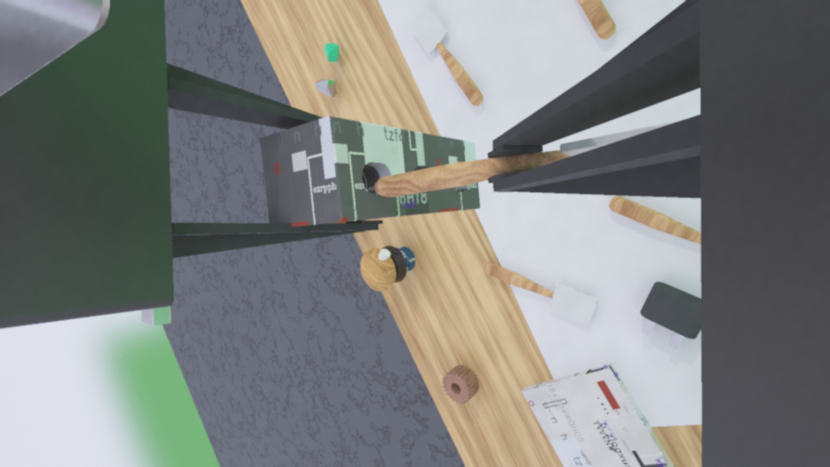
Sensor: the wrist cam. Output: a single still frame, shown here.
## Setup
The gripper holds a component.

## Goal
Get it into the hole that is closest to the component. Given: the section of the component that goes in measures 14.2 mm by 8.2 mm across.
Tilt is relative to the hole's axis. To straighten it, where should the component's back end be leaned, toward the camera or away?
It should be leaned toward the camera.
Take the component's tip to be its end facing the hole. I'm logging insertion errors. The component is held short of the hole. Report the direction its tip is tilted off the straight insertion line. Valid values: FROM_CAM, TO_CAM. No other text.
TO_CAM
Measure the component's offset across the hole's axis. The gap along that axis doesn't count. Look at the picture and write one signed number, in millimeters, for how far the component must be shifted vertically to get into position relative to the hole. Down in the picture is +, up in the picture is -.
-5 mm
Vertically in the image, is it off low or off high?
Low
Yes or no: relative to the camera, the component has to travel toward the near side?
No
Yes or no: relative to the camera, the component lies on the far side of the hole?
No
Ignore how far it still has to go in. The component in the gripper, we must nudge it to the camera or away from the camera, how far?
Away from the camera, 3 mm.
